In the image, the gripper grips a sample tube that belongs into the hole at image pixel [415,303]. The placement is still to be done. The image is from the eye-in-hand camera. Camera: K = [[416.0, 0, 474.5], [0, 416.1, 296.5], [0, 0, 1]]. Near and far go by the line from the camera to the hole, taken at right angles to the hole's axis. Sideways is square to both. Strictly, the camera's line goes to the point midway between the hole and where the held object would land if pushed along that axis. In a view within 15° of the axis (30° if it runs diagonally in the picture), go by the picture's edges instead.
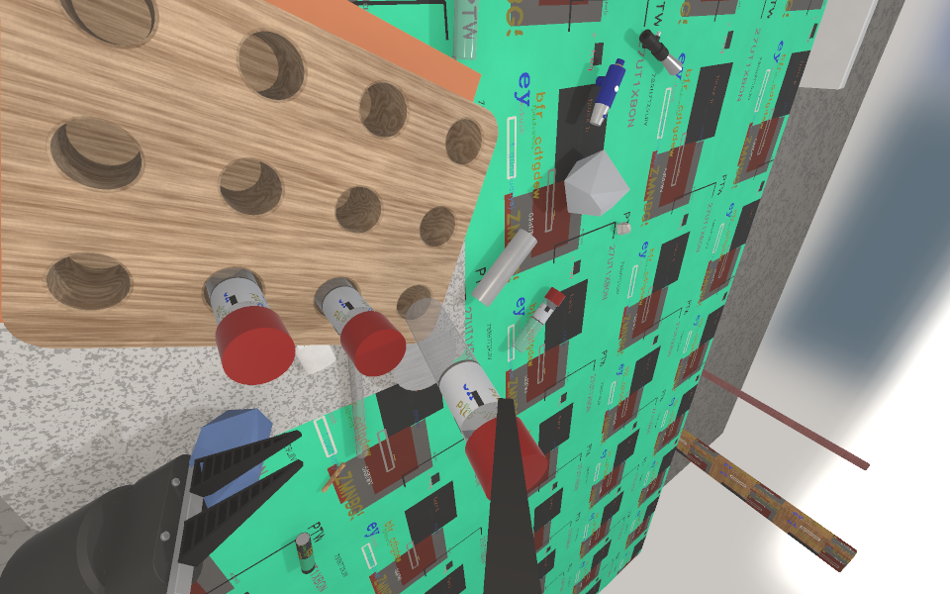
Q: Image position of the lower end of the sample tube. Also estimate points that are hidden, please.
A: (423, 312)
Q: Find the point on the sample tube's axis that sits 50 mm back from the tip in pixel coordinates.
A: (470, 395)
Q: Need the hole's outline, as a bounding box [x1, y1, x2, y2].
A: [397, 286, 432, 320]
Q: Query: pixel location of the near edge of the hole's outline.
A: (404, 293)
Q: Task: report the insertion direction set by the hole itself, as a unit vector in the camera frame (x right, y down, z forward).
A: [-0.57, -0.42, 0.70]
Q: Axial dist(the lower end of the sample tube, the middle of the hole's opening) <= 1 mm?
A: No
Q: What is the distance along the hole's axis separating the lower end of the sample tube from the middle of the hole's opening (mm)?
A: 27.7 mm
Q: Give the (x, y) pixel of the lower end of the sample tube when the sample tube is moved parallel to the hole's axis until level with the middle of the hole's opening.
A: (395, 286)
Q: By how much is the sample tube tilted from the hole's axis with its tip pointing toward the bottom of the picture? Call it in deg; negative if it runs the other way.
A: -11
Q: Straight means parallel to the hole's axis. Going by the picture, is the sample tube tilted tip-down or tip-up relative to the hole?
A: tip-up
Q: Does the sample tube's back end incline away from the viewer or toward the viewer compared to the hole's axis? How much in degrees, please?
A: Toward, 2°
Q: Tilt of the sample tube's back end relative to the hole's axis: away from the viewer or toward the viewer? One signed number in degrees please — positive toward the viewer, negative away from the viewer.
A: 2
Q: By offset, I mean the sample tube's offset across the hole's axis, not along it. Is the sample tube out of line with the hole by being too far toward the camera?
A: Yes
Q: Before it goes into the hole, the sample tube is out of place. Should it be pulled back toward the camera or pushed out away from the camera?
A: Pushed out
